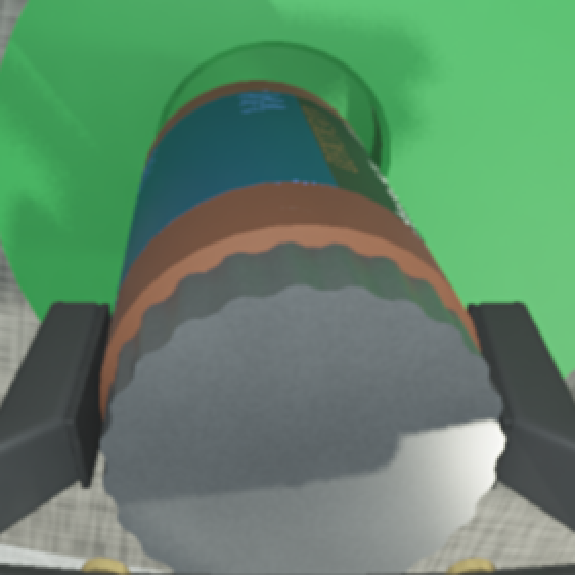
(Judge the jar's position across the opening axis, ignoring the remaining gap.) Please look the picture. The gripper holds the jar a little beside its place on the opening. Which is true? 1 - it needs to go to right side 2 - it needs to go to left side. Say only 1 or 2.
1

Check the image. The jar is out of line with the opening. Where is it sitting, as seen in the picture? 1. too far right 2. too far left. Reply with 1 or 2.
2

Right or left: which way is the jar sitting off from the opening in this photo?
left

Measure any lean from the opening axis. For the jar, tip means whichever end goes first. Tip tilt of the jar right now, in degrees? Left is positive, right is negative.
+3°

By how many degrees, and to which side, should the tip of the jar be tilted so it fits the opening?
3° to the right

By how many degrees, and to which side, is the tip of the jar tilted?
3° to the left

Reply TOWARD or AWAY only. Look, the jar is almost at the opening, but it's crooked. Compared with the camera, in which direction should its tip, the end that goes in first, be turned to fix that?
TOWARD

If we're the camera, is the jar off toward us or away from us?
away from us

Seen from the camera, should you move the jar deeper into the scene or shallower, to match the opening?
Shallower
